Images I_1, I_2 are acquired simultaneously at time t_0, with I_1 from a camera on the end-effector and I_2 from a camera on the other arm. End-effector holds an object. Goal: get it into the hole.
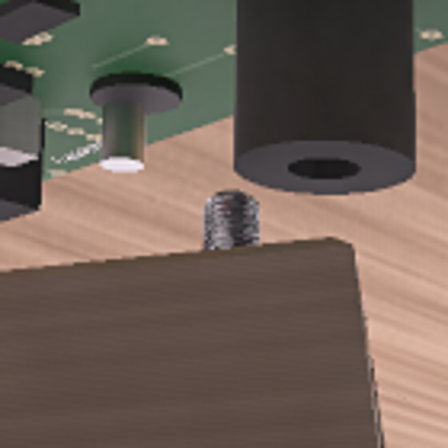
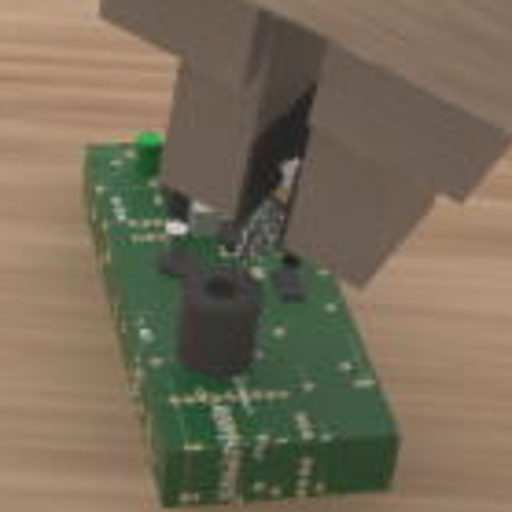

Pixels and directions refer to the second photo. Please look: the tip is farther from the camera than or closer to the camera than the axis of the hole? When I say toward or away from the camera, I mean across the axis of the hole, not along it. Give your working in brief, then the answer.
The second photo: tip at (248, 254), hole at (221, 288)
The first photo: tip at (231, 206), hole at (324, 168)
Let g be the gap along the axis, d the offset away from the second photo's camera, and s the offset to the right in the second photo
s ≈ 3.5 mm
In the second photo it looks 5.5 mm out along the axis: 0.81 g + 0.59 d = 5.5
In the first photo it looks -6.4 mm across the axis (right is positive): -0.86 d - 0.51 s = -6.4
Solving: g = 2.9 mm, d = 5.4 mm
Answer: farther
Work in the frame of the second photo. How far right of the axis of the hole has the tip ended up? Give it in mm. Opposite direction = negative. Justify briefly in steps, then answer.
Tip at (248, 254), hole at (221, 288)
Gap along the axis ≈ 3.0 mm
Pushed straight in, it lands at (246, 270)
Its miss has a component of 22.8 px right
Scale that way ≈ 6.58 px/mm
Offset = 22.8 / 6.58 = 3.5 mm
Answer: 3.5
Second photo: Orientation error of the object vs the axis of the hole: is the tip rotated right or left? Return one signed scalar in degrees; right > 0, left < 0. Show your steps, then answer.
Tip at (248, 254)
10 mm back along its center line: (274, 214)
If it were straight, that would be at (254, 200)
The difference has a component of 21.0 px right
At about 6.72 px/mm, that's 21.0 / 6.72 = 3.1 mm
Its back end leans asin(3.1 / 10) = 18° that way, so its tip points left
Answer: -18
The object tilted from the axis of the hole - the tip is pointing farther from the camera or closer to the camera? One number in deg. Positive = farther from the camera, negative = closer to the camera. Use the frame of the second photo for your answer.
13
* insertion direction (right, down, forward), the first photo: [0.07, -0.93, 0.36]
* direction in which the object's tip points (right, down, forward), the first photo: [0.11, -0.72, 0.68]
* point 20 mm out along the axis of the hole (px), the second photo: (233, 178)
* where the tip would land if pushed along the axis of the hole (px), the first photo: (232, 166)
